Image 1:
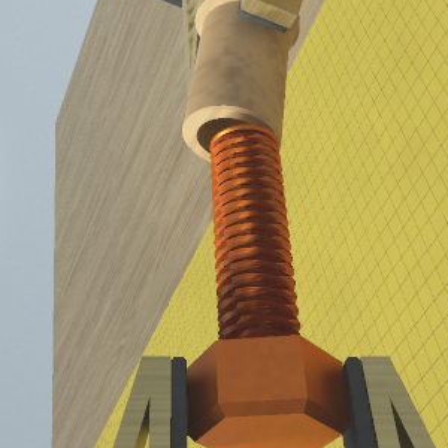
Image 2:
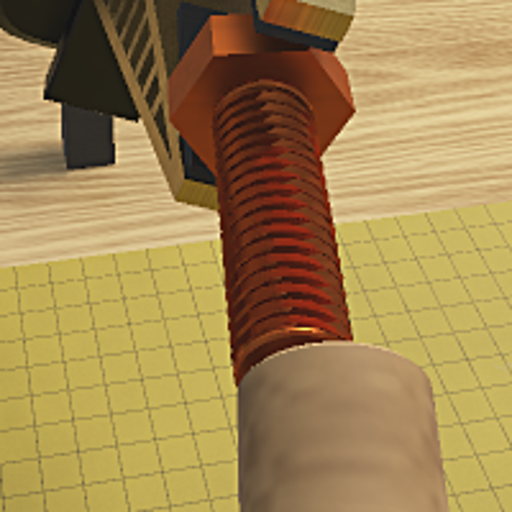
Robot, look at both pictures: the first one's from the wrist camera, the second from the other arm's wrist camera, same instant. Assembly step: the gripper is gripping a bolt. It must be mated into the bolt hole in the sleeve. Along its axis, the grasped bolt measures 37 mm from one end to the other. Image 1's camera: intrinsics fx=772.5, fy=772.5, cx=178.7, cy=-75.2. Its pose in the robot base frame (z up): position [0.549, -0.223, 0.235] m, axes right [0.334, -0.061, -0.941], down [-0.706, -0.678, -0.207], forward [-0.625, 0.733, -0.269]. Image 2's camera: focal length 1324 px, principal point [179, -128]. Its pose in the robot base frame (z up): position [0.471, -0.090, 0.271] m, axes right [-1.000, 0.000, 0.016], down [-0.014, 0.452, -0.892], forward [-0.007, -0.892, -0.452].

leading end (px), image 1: [244, 143]
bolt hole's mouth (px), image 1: [231, 139]
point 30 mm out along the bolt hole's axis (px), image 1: [201, 353]
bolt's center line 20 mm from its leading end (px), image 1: [255, 282]
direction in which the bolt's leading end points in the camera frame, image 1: [0.00, -0.64, 0.77]
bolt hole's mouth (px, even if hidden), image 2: [333, 390]
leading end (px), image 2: [295, 375]
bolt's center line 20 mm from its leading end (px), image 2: [271, 188]
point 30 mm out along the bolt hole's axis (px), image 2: [310, 83]
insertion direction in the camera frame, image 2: [-0.02, 0.65, -0.76]
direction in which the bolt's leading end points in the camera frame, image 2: [0.03, 0.51, -0.86]
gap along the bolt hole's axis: 1.8 mm
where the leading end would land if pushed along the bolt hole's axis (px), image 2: [296, 397]
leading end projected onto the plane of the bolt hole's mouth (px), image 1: [245, 132]

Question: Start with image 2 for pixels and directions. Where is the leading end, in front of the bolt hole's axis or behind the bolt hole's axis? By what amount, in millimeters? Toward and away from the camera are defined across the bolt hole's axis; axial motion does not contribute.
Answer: 0.8 mm behind

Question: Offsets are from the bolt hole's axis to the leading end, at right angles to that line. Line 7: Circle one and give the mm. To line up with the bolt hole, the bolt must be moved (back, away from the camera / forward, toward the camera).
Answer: Forward, toward the camera, 0.8 mm

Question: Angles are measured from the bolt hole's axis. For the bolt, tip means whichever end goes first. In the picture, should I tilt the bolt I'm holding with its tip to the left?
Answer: Yes

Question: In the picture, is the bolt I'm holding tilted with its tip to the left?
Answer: No

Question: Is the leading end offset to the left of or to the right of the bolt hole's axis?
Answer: left

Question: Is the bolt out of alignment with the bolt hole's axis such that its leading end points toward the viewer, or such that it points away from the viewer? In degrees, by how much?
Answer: 9° toward

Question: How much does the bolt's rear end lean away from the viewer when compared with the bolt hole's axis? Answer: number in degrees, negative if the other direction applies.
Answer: 9
